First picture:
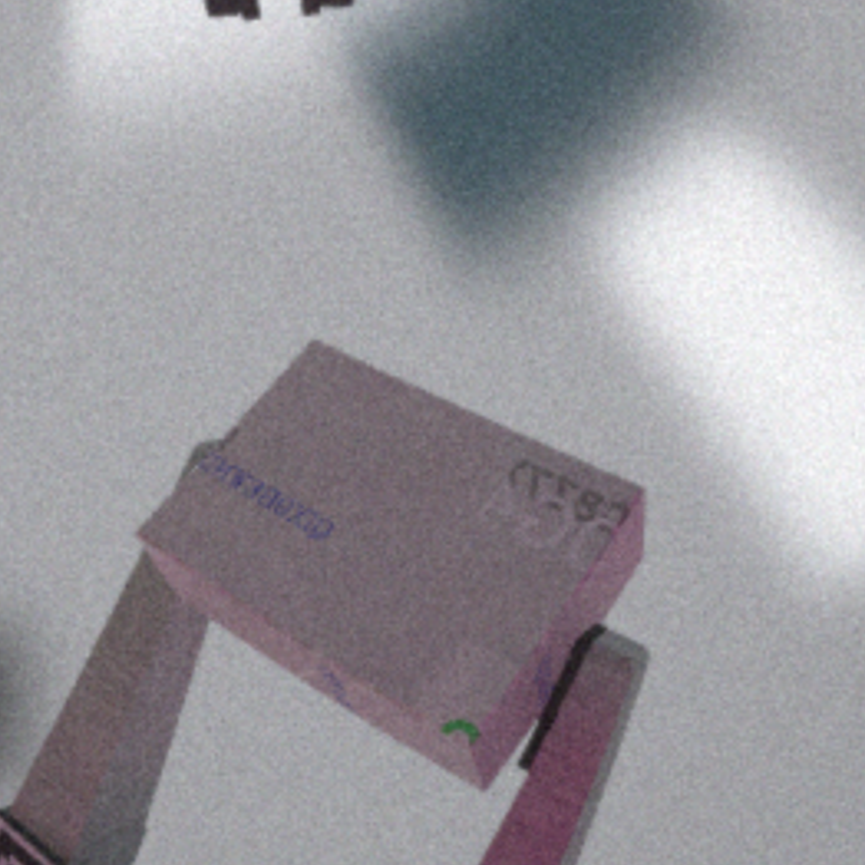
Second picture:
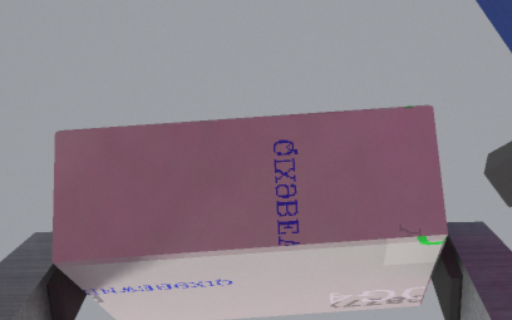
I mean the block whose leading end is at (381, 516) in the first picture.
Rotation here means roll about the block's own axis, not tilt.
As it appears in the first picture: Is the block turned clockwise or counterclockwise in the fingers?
Clockwise

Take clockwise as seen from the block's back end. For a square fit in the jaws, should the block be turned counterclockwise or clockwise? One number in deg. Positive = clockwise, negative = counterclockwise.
1.7

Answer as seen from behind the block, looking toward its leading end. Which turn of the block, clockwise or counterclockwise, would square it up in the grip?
Clockwise
